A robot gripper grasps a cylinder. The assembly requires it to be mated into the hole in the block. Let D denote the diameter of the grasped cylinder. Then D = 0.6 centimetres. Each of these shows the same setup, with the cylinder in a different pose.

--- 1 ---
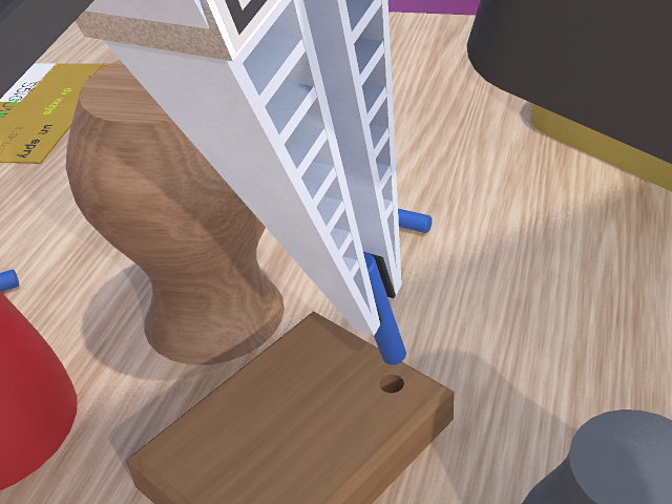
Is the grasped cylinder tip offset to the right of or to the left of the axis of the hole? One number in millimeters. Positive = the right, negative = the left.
1.1
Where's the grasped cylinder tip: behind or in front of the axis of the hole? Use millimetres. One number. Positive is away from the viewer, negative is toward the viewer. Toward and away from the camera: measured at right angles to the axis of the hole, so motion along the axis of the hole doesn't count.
-0.5
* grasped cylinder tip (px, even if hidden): (394, 355)
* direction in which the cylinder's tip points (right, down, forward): [0.24, 0.61, 0.75]

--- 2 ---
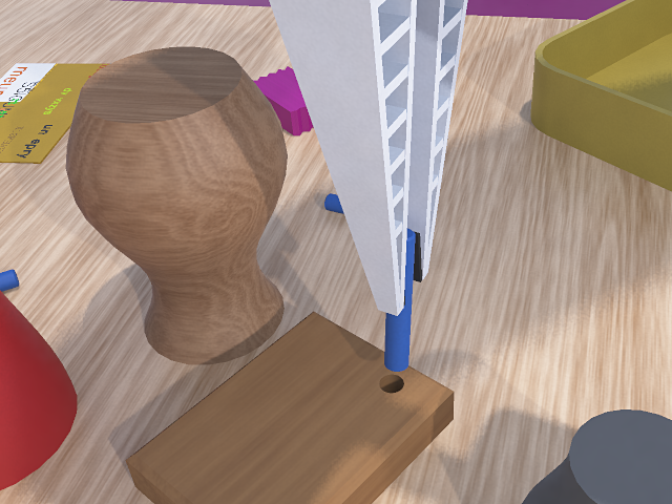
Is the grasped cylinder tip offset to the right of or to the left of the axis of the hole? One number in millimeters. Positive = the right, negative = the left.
1.4
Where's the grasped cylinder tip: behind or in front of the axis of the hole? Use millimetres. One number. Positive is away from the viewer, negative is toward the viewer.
-0.6
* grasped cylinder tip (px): (396, 365)
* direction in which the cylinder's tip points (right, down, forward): [0.01, 0.85, 0.53]

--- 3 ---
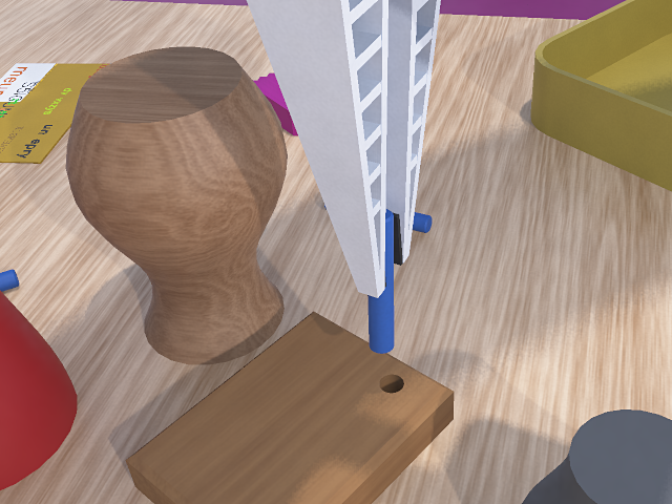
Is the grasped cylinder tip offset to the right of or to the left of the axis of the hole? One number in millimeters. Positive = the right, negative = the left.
-1.9
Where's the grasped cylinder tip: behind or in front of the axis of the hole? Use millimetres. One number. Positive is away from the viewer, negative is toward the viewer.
-0.8
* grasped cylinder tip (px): (381, 346)
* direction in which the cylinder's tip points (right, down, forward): [0.05, 0.82, 0.57]

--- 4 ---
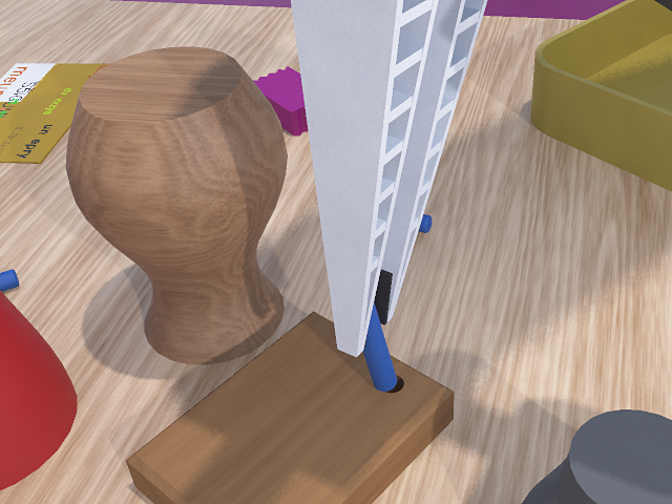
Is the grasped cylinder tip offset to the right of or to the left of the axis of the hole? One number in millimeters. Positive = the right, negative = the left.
-1.5
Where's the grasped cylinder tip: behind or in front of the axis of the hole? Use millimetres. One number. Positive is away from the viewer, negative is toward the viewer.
-0.8
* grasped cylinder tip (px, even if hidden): (385, 382)
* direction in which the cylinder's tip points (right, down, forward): [0.23, 0.71, 0.67]
